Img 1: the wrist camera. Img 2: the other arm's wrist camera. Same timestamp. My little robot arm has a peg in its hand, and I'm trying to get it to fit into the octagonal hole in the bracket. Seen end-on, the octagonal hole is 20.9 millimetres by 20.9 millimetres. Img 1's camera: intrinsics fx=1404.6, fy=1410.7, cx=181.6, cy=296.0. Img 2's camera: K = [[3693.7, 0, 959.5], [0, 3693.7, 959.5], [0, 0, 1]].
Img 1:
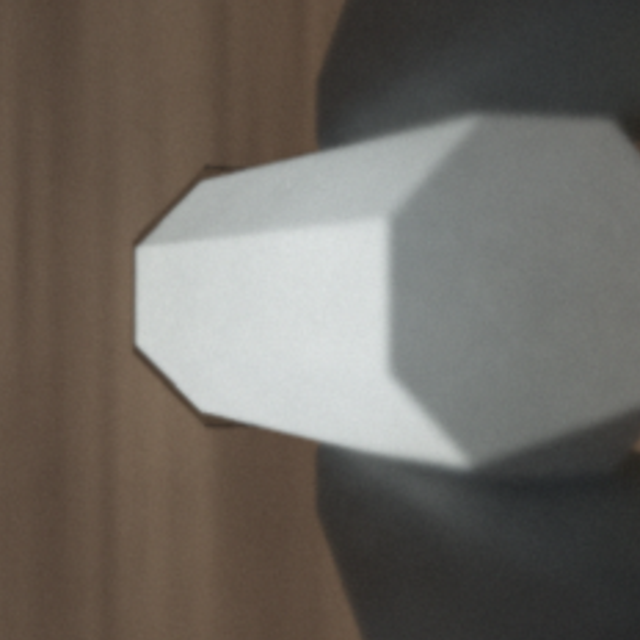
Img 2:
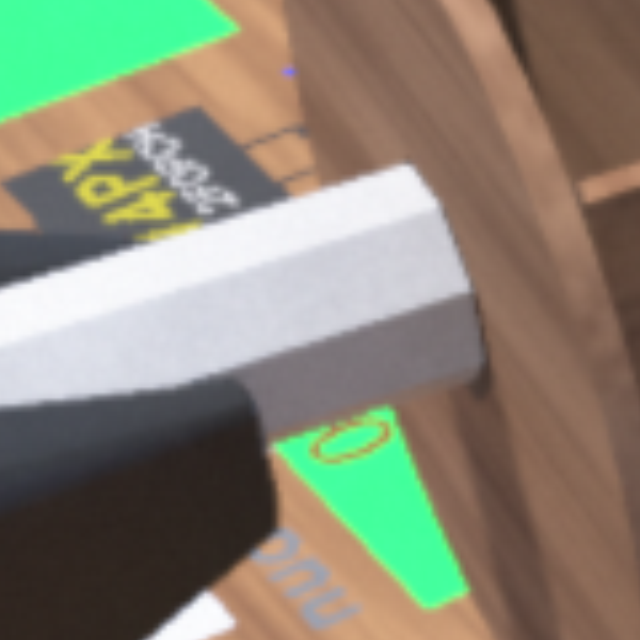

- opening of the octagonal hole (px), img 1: (256, 296)
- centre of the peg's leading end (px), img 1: (245, 296)
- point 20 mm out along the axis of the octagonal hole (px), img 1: (363, 296)
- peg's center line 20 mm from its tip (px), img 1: (350, 296)
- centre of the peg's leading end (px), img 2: (440, 273)
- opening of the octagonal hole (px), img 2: (444, 282)
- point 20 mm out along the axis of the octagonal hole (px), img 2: (227, 352)
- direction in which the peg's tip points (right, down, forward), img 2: [0.89, -0.35, 0.28]
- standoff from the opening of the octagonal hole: 0.2 mm
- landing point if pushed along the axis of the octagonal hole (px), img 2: (442, 273)
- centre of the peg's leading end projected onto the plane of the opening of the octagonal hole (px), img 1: (244, 296)
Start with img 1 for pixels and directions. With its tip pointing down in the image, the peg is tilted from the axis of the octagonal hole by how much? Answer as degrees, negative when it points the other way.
0
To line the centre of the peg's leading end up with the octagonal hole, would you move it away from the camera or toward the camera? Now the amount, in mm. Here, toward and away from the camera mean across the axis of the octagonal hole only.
away, 1.0 mm
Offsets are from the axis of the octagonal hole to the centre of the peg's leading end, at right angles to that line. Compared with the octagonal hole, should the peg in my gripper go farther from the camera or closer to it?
It should go farther from the camera.
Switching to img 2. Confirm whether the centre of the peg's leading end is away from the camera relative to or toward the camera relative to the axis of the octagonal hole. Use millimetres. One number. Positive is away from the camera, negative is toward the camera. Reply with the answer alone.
-0.6
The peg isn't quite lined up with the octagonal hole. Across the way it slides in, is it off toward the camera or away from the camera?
toward
